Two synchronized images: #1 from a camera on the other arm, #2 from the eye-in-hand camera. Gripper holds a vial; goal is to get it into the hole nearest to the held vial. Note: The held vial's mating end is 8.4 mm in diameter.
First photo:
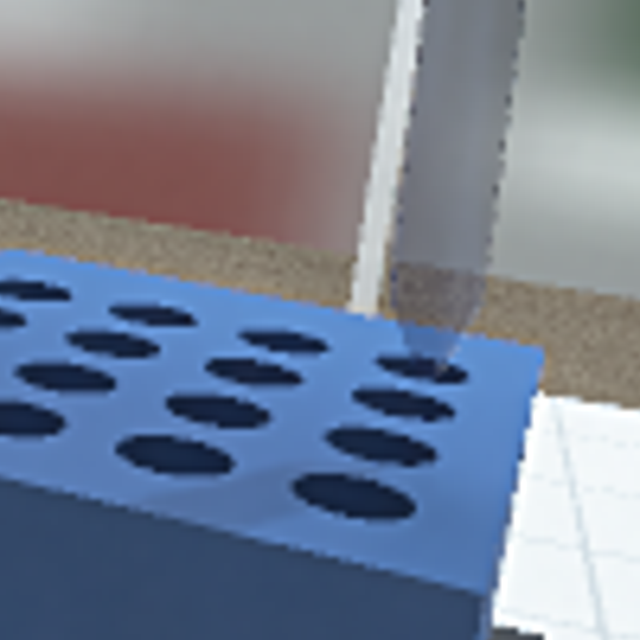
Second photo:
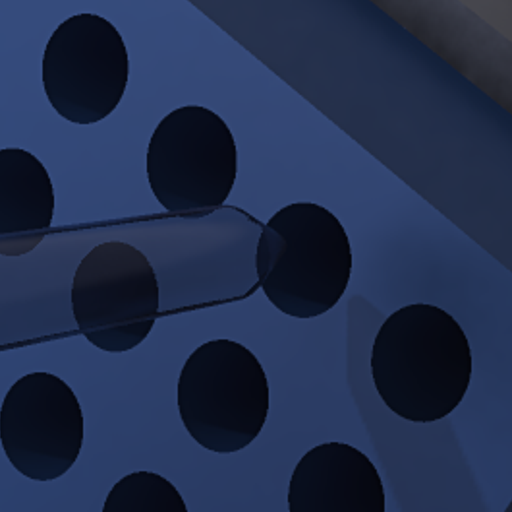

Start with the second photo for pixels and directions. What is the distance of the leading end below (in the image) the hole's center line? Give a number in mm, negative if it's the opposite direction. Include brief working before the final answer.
Leading end at x=276, y=244, hole at x=303, y=260
Gap along the axis ≈ 8.4 mm
Pushed straight in, it lands at x=333, y=245
Its miss has a component of 14.8 px toward the top of the picture
Scale that way ≈ 10.64 px/mm
Offset = 14.8 / 10.64 = 1.4 mm
So: -1.4
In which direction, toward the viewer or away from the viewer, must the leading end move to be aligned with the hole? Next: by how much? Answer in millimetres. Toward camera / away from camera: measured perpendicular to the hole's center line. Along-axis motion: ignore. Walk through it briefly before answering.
The second photo: leading end at x=276, y=244, hole at x=303, y=260
The first photo: leading end at x=426, y=374, hole at x=380, y=445
Let g be the gap along the axis, d the offset away from the second photo's camera, and s the offset downward in the second photo
s ≈ -1.4 mm
In the second photo it looks 2.3 mm out along the axis: 0.61 g + 0.8 d = 2.3
In the first photo it looks 7.3 mm out along the axis: 0.95 g + 0.26 d - 0.15 s = 7.3
Solving: g = 8.4 mm, d = -3.6 mm
So: 3.6 mm away
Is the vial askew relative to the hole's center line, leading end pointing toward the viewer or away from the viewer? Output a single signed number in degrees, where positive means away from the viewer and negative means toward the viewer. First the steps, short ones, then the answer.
If it were straight, the vial would be seen about 38° from end-on
It's seen about 33° from end-on
Its rear end leans 38 - 33 = 5° toward the viewer, so its leading end points away from the viewer
So: 5
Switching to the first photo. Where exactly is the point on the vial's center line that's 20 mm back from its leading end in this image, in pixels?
x=452, y=167
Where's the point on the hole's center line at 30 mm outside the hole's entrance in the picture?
x=434, y=137
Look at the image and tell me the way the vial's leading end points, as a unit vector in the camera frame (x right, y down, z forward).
[-0.02, 0.94, 0.34]
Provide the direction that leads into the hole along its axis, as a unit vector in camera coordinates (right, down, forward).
[-0.10, 0.97, 0.24]
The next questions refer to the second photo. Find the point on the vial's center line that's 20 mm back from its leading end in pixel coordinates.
x=135, y=269
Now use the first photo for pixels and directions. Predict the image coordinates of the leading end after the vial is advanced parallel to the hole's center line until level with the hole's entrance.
x=411, y=458
